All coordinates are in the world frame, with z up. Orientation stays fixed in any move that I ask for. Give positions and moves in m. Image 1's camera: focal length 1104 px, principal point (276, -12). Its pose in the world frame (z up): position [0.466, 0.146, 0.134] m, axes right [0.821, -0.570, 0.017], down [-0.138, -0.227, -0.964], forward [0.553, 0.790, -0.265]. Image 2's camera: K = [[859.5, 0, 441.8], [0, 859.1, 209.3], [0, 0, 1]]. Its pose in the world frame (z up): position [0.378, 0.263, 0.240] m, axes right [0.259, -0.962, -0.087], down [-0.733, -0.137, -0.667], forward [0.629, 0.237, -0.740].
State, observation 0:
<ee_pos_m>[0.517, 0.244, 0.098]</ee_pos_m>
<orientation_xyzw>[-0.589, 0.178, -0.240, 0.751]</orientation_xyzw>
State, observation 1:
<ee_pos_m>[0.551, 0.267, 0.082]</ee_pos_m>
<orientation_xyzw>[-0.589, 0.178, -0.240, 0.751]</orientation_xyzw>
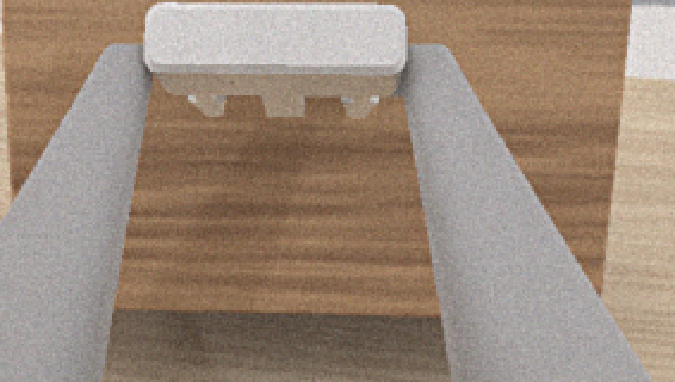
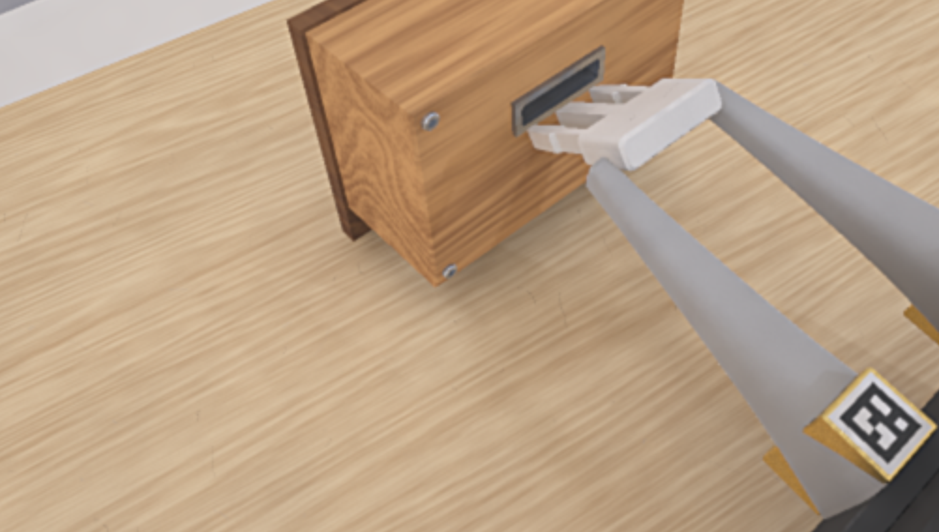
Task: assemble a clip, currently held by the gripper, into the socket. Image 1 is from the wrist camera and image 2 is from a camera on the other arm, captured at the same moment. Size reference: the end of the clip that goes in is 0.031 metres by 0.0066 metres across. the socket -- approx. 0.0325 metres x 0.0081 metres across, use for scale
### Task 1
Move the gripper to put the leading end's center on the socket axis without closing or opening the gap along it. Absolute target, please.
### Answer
[0.553, 0.266, 0.087]
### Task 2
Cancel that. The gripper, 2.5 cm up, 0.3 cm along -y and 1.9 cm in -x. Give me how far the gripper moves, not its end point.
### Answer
[-0.019, -0.003, 0.025]
